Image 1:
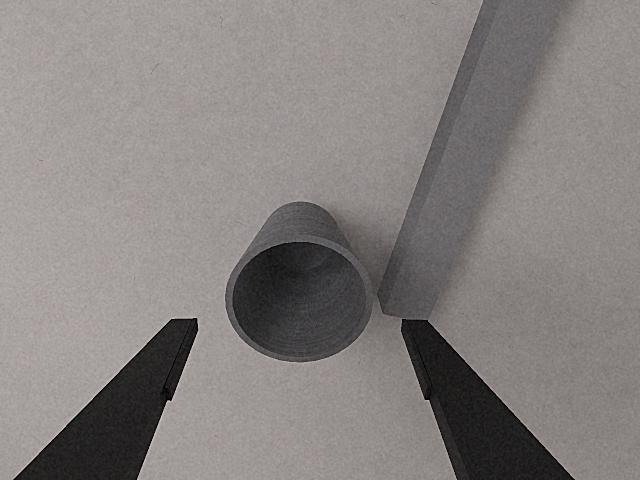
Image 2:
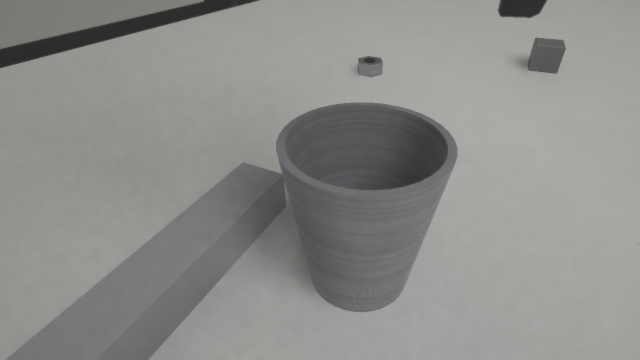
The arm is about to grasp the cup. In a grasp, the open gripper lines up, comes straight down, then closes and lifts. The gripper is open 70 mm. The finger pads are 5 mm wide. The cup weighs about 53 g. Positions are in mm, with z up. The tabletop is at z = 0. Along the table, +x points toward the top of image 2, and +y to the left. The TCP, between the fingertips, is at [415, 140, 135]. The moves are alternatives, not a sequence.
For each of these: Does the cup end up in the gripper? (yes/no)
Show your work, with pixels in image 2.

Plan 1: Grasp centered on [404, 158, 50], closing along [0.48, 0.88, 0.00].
Open fingertips: [230, 228] and [392, 294]
Their height above the table: 50 mm
Way in: clear.
Between the pads: nothing. They close 5 mm to the side of it.
Answer: no

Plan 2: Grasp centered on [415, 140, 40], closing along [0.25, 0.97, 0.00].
Open fingertips: [269, 240] and [436, 269]
Their height above the table: 40 mm
Way in: clear.
The fingers overlap it by 40 mm from their tips.
They meet a corner or a slope.
That's too steep for friction to hold.
Answer: no
